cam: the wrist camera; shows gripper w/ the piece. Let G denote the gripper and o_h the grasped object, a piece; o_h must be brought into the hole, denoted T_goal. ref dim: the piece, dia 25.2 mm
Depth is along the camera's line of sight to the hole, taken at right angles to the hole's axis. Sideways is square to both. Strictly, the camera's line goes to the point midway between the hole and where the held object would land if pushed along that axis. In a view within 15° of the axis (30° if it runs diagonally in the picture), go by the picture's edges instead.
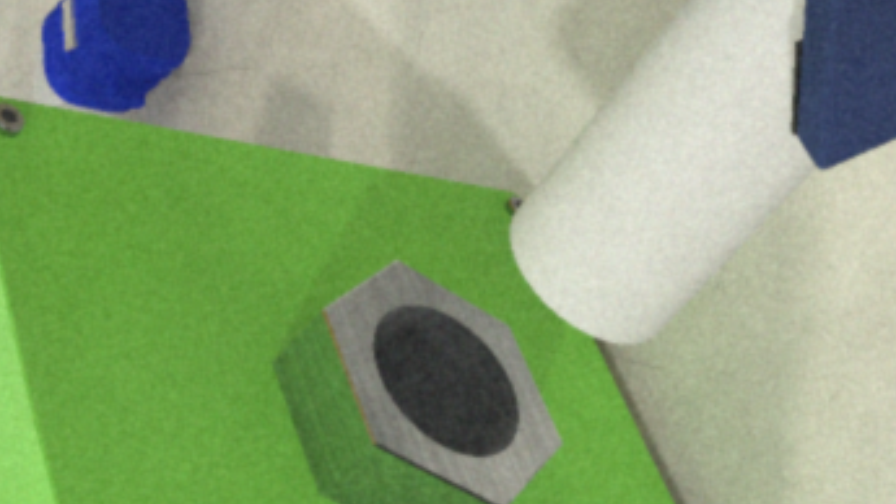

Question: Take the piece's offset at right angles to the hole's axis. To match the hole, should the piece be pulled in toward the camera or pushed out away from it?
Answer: Pulled in

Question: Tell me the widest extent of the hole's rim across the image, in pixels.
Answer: 181 px

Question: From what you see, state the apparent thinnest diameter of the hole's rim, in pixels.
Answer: 108 px

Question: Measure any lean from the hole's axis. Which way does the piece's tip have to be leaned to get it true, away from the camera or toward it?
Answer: Toward

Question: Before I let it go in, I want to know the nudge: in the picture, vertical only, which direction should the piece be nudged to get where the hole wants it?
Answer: Up

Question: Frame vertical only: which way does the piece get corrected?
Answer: Toward the top

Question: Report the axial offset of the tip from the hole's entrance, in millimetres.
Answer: 28.0 mm

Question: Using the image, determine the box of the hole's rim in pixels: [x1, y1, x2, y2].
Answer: [373, 304, 518, 456]

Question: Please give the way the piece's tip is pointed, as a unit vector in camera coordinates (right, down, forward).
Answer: [-0.59, 0.65, 0.48]

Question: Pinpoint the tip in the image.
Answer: (590, 268)

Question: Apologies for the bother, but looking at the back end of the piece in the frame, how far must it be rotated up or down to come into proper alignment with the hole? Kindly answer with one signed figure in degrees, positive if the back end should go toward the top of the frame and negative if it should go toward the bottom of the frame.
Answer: -5°

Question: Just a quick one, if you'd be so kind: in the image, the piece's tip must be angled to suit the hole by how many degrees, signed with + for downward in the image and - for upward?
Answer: -5°

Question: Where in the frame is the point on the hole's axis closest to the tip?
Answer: (571, 265)
